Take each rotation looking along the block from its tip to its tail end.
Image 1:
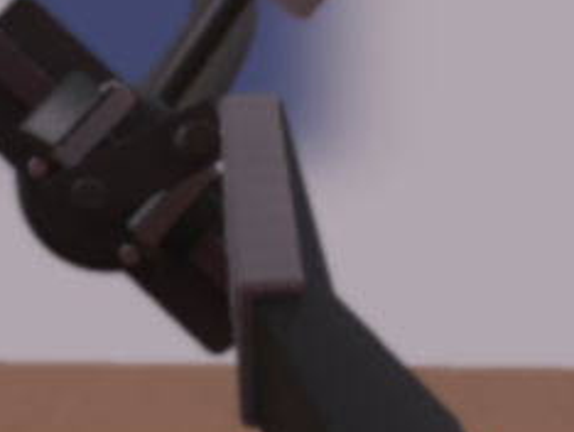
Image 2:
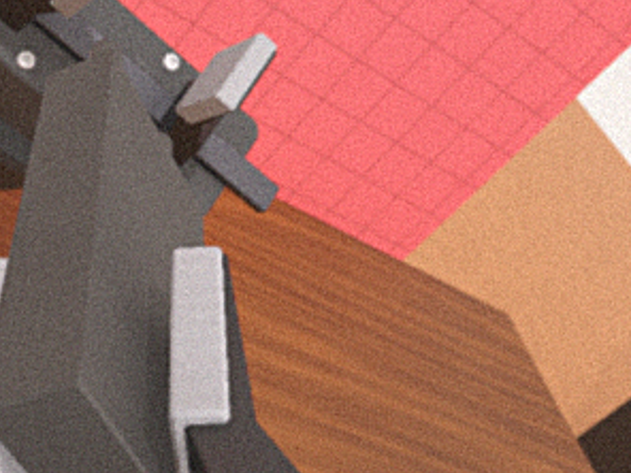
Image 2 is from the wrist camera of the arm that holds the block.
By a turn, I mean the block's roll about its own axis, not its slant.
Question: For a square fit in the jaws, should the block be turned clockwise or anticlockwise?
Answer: Anticlockwise
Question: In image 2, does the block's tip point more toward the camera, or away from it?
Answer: Away
